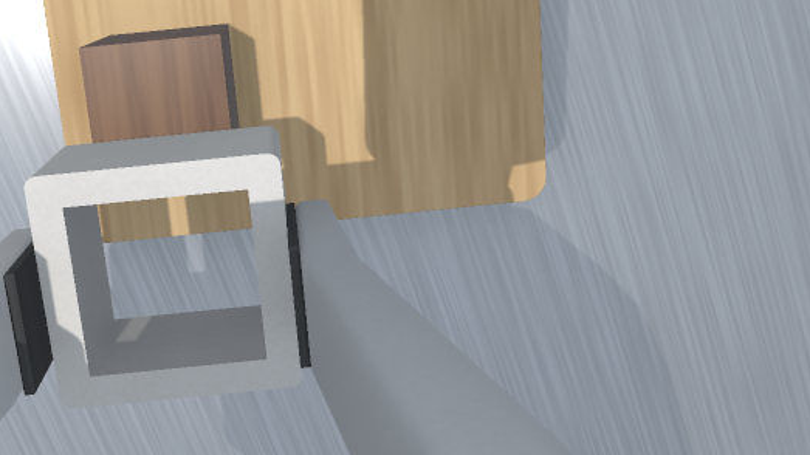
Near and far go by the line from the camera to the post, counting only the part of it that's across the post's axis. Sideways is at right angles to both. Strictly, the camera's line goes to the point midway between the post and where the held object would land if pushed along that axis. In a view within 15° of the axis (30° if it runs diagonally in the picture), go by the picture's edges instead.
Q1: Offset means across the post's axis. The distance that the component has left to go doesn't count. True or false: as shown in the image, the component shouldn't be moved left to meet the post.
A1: False
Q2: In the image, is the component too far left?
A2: No
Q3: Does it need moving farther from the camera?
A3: No.
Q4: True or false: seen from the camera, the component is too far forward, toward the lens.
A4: False
